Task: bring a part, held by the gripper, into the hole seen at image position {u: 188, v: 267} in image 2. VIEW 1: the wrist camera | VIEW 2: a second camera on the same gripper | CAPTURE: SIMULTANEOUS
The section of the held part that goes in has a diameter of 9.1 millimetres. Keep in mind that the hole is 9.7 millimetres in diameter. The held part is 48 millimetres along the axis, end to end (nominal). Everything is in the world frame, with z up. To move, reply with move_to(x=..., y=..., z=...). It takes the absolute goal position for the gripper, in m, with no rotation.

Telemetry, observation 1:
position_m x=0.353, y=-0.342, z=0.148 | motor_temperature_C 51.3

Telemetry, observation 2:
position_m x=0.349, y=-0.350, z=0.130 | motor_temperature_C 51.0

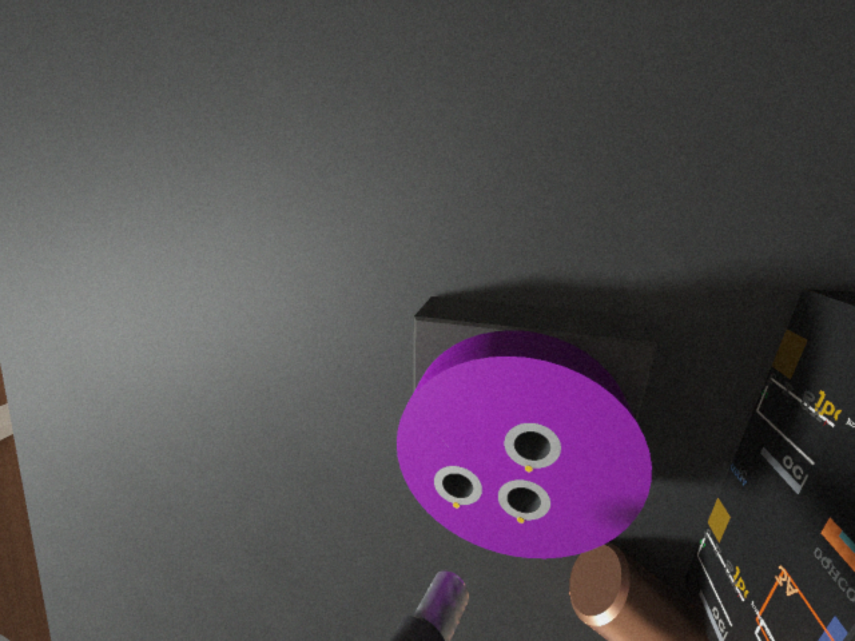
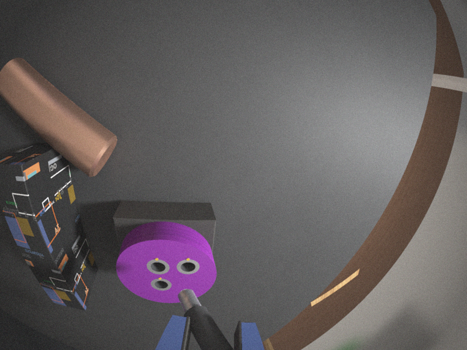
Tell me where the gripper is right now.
x=0.349, y=-0.350, z=0.130

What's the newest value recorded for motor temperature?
51.0 C

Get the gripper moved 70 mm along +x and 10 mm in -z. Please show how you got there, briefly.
Now at x=0.349, y=-0.350, z=0.130
Move by x=0.070, y=0.000, z=-0.010
x: 0.349 + 0.070 = 0.419
y: -0.350 + 0.000 = -0.350
z: 0.130 - 0.010 = 0.120
Answer: move_to(x=0.419, y=-0.350, z=0.120)

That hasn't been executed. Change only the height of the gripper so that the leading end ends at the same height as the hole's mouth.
move_to(x=0.349, y=-0.350, z=0.106)

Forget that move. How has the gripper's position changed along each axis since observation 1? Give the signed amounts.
x=-0.004, y=-0.008, z=-0.018
